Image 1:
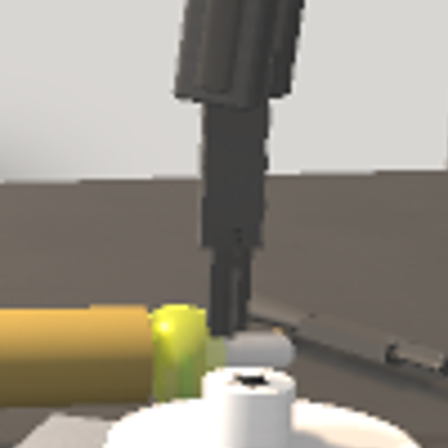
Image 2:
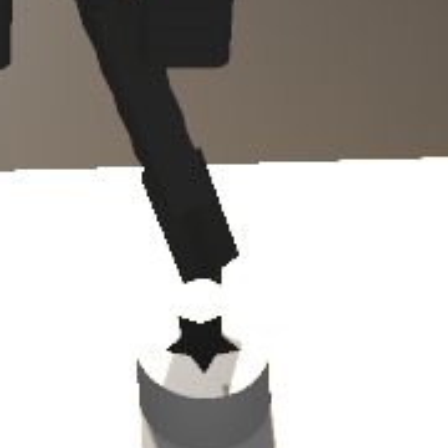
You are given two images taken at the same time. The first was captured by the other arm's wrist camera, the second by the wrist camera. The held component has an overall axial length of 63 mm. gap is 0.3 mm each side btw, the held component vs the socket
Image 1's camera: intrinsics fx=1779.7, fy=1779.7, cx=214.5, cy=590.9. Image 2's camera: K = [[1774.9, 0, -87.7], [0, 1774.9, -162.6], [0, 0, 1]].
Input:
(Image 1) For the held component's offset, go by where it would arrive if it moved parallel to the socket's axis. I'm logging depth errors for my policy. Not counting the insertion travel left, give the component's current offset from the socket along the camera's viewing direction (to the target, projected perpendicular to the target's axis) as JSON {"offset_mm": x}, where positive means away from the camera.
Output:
{"offset_mm": 1.9}
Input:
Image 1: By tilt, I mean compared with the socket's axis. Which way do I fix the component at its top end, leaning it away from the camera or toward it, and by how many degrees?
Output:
Away from the camera, 12.2°
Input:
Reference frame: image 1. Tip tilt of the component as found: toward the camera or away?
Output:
As found, the tip is tilted 12.2° away from the camera.
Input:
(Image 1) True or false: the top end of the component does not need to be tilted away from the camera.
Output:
False
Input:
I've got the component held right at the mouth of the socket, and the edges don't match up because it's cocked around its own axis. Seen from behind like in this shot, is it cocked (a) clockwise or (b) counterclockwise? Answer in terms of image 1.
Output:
b
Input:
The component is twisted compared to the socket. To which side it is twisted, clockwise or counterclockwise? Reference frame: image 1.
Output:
Counterclockwise
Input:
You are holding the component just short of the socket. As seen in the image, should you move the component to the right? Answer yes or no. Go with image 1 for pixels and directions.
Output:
Yes
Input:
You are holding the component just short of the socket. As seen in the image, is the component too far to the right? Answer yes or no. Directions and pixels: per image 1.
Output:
No
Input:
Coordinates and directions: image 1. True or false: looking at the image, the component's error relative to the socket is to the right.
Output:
False
